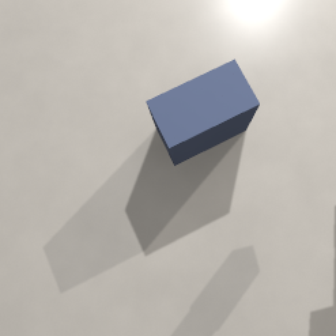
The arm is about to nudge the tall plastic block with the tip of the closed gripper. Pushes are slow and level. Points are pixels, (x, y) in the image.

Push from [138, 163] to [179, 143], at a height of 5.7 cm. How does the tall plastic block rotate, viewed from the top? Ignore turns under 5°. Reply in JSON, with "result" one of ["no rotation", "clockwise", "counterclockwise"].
{"result": "counterclockwise"}
